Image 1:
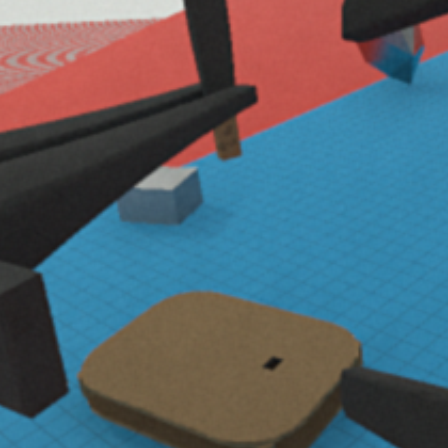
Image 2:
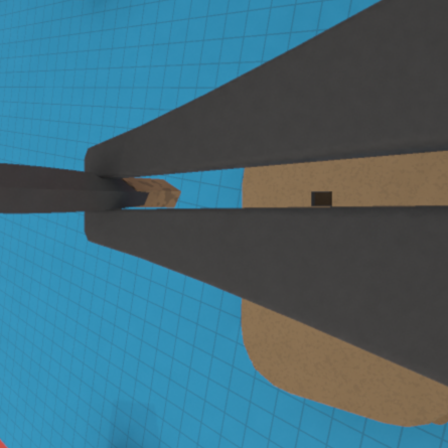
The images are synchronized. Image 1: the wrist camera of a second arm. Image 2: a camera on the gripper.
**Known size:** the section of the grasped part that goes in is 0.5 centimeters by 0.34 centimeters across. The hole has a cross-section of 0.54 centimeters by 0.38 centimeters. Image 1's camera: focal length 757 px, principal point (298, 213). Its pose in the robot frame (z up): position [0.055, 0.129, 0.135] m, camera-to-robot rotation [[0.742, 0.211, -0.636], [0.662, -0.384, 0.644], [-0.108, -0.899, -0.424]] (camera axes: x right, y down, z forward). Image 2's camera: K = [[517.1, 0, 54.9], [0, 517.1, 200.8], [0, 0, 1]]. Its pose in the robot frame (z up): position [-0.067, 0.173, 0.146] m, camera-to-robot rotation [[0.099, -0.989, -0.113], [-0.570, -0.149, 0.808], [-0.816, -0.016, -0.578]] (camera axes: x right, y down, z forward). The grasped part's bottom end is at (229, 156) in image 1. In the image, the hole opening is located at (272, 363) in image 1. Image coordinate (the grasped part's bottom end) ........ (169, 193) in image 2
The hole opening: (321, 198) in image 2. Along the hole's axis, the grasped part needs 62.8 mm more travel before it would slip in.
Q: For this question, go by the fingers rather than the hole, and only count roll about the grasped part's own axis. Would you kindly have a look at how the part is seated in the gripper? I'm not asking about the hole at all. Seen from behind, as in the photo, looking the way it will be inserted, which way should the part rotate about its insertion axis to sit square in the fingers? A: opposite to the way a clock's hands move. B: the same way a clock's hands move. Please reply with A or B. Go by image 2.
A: A

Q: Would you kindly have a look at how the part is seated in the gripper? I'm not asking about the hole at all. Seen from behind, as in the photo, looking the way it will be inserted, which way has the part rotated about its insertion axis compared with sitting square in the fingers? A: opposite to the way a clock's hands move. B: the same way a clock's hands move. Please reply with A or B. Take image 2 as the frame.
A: B

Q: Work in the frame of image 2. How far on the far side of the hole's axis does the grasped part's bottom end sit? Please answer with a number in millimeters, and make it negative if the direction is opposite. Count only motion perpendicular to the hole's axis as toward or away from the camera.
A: -4.1

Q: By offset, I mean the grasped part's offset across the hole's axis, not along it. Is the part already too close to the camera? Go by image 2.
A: Yes

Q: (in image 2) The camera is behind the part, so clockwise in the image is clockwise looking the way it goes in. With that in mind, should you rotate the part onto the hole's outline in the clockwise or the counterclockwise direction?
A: Rotate it in the counterclockwise direction.

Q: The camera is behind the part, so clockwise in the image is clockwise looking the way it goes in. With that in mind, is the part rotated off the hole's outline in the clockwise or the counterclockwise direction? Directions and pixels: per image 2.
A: It's rotated off in the clockwise direction.

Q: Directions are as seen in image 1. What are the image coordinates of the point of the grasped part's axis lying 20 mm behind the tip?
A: (216, 74)

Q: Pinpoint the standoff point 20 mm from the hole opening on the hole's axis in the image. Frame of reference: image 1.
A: (263, 301)

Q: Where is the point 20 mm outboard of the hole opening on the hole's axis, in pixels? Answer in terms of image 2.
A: (278, 197)

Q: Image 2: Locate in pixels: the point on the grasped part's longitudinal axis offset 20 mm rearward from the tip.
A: (86, 190)

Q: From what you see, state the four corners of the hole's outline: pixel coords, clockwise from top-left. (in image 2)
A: (311, 191), (331, 191), (331, 206), (311, 205)

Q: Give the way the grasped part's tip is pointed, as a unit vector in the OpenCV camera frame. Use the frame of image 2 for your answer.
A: [0.81, 0.02, 0.58]

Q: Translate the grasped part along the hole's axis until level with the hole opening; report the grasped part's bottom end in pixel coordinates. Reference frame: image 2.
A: (337, 199)

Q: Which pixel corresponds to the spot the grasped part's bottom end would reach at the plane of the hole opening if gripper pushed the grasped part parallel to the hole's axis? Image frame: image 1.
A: (263, 371)

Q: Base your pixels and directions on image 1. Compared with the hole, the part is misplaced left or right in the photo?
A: Left

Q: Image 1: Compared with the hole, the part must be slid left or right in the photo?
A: Right
